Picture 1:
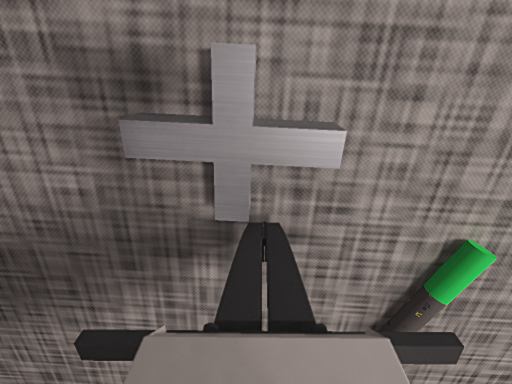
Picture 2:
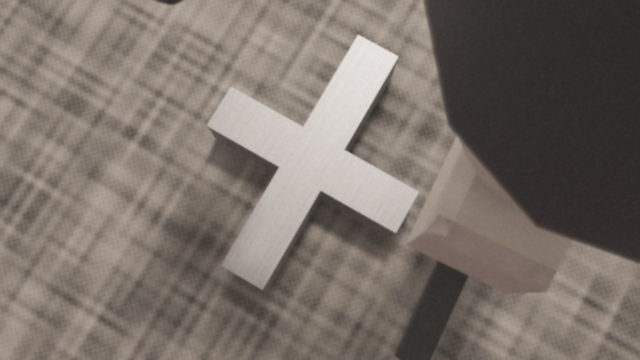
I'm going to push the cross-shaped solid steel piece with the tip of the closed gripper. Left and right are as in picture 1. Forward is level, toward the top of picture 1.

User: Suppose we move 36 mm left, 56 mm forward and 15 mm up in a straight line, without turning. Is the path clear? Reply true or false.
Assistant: false
